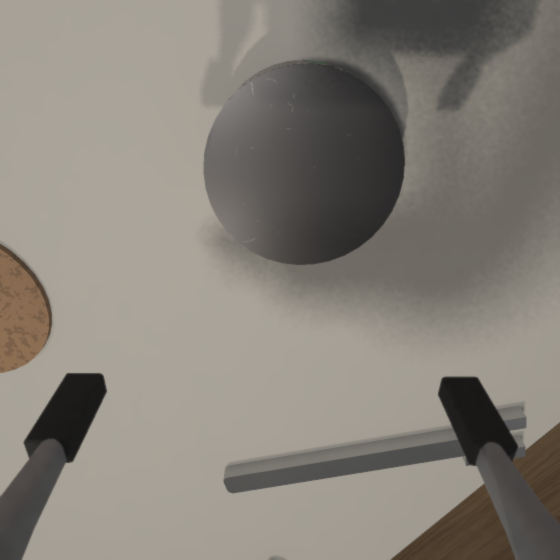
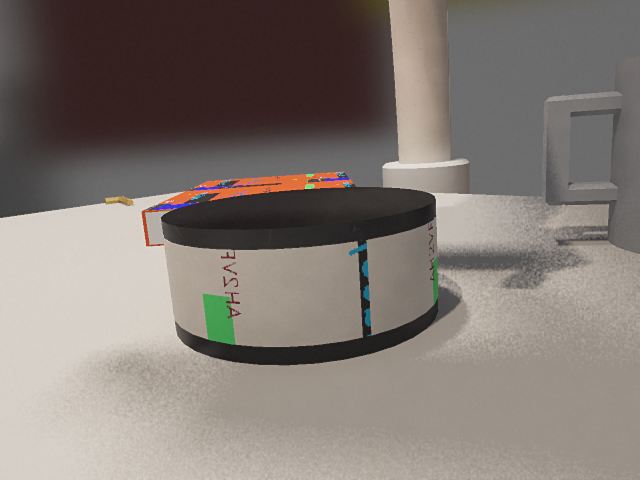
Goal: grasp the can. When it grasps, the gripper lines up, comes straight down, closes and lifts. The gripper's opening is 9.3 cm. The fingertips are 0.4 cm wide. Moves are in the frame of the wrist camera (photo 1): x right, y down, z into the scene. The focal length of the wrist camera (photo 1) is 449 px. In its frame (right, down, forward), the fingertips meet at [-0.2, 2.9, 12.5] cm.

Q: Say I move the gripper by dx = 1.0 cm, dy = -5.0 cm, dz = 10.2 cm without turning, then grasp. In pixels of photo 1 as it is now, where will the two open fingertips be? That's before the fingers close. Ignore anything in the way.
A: [203, 236] and [386, 239]

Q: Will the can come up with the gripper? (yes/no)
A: no

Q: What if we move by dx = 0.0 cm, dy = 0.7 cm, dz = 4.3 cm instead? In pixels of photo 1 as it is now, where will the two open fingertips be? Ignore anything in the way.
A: [150, 374] and [398, 377]

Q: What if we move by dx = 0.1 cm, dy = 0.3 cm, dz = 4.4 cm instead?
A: [155, 362] and [400, 364]
